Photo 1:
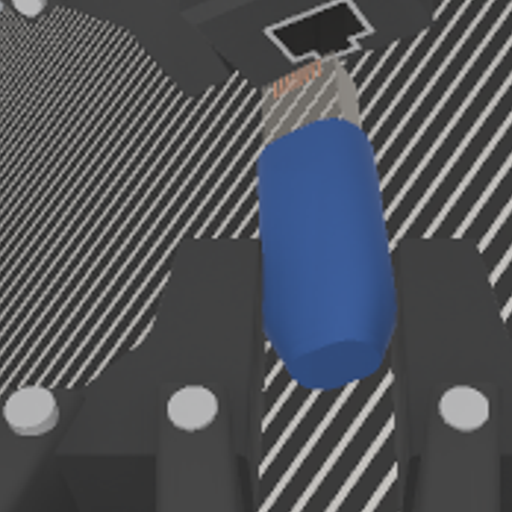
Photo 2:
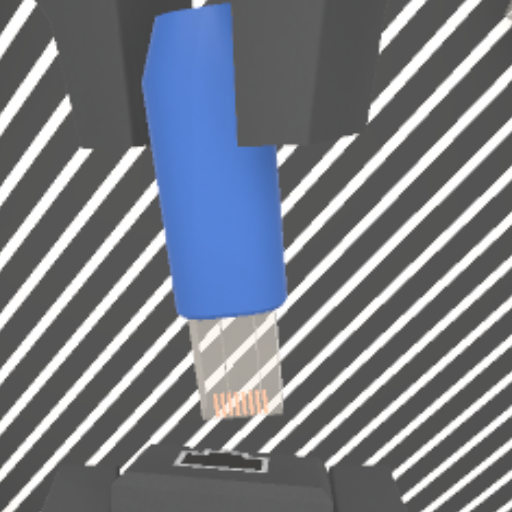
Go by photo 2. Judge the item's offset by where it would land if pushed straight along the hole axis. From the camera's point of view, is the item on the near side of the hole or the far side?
The far side.
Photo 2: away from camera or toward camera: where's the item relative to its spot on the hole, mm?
away from camera, 0.8 mm
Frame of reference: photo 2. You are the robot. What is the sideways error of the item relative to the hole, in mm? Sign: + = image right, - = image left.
+2.6 mm
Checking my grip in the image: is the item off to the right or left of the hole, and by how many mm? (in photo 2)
Right, 2.6 mm
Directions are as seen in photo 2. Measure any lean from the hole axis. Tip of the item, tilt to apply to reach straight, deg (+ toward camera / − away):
12°
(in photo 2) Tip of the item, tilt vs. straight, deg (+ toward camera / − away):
-12°
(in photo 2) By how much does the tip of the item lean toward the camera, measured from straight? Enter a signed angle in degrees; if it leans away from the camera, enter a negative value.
-12°
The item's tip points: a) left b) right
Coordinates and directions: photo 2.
b
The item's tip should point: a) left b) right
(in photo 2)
a
